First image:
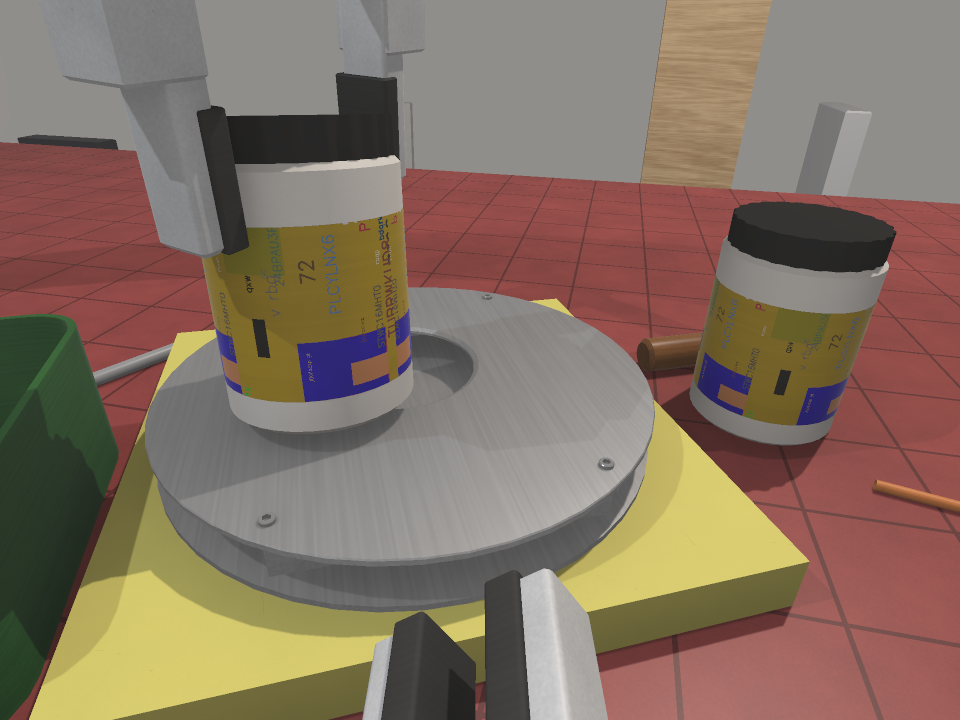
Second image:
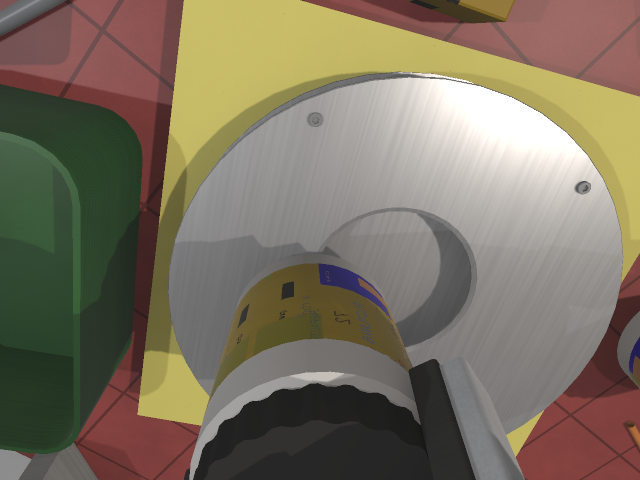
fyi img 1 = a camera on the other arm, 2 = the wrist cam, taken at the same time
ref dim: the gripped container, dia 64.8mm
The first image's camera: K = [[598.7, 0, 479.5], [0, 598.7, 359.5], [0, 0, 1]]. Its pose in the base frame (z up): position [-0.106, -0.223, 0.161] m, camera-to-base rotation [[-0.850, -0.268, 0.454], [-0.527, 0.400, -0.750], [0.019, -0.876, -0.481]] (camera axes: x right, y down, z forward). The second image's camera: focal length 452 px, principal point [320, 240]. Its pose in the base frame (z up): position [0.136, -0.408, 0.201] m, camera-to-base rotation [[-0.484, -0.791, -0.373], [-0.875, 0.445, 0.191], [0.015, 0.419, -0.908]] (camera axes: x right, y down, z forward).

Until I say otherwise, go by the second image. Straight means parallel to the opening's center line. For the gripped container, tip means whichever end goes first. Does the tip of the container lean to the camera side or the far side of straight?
It leans to the far side, by 6.1°.

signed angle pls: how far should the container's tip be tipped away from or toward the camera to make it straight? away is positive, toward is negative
-6.1°

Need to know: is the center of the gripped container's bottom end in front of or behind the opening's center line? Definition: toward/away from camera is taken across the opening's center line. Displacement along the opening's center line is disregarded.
behind

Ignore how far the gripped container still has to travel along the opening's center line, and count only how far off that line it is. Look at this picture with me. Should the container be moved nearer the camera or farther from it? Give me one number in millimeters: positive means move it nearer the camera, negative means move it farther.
+10.7 mm

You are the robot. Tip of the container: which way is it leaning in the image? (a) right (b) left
b

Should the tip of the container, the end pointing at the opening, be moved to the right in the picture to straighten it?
Yes
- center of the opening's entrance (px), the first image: [394, 363]
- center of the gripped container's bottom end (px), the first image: [325, 393]
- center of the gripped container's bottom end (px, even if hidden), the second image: [312, 324]
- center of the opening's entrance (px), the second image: [392, 286]
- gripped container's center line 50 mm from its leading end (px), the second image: [316, 402]
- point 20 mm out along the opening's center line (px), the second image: [400, 314]
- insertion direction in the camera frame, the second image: [-0.02, -0.42, 0.91]
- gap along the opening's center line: 3.6 mm
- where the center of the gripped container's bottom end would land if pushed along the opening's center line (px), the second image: [312, 319]
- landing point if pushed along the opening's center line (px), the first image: [326, 401]

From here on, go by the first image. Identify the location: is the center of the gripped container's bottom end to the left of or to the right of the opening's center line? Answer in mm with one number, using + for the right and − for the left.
-27.2
